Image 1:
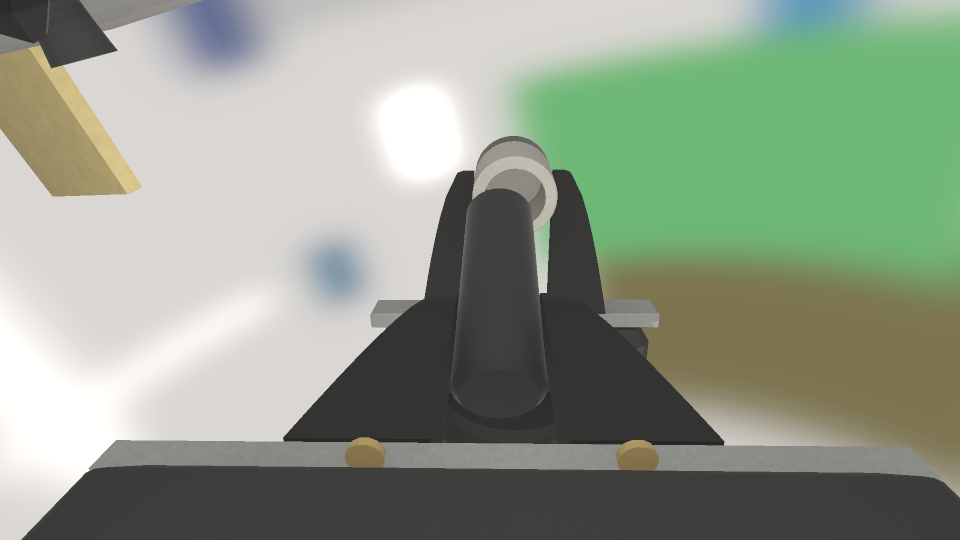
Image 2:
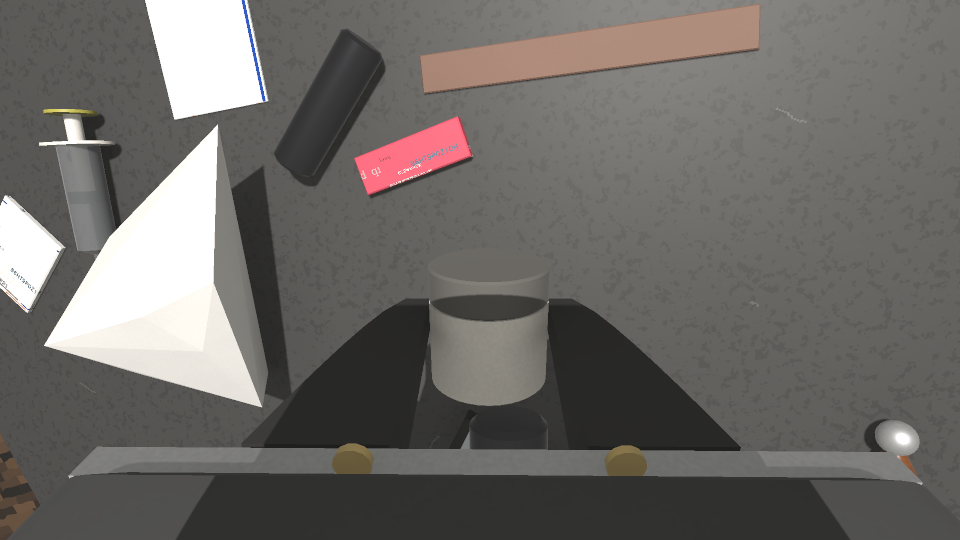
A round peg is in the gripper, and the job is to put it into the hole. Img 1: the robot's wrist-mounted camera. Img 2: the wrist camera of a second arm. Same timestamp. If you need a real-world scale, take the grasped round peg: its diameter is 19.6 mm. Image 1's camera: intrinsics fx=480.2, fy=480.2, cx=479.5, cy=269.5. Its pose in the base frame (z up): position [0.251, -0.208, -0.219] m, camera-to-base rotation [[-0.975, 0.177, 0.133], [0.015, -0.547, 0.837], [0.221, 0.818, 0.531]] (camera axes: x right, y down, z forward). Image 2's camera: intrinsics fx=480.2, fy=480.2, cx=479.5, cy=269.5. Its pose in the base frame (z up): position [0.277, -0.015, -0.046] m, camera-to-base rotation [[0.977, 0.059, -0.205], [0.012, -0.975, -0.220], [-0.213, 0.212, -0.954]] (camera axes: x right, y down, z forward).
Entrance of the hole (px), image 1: x=514, y=198
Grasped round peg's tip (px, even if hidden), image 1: x=499, y=213
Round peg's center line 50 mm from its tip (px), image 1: x=499, y=341
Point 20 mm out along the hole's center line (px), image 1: x=516, y=223
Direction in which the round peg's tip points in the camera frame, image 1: [0.03, -0.66, 0.75]
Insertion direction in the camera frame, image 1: [0.03, -0.48, 0.88]
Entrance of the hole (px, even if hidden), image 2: x=488, y=374
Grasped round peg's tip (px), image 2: x=508, y=417
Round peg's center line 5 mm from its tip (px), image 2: x=508, y=437
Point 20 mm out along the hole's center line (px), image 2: x=488, y=444
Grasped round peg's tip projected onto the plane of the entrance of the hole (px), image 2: x=509, y=375
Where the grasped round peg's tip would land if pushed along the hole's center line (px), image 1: x=499, y=199

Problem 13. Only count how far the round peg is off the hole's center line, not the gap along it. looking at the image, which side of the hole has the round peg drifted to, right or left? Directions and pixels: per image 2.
right

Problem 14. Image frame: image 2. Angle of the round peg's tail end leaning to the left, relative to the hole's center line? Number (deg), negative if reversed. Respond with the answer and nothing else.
-1

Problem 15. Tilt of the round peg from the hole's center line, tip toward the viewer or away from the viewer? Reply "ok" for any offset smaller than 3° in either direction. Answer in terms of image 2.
Away

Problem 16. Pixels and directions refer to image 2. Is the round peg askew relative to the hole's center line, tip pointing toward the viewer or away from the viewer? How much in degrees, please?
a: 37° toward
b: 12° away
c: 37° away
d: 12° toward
b
